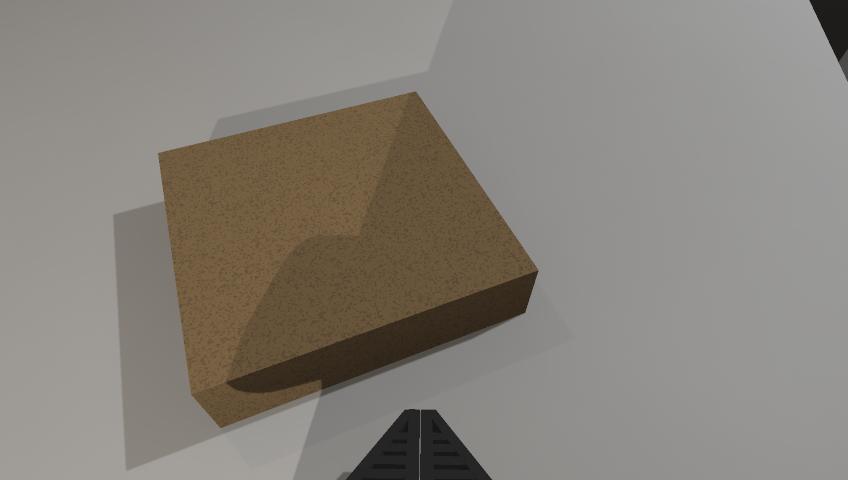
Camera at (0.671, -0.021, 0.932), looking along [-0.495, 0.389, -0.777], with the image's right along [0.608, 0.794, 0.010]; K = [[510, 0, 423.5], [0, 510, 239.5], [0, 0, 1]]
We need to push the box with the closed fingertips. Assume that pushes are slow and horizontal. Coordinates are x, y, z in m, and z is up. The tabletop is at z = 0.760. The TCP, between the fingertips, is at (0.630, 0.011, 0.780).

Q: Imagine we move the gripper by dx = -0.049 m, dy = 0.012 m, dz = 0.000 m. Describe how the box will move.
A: It slides along with almost no turn.
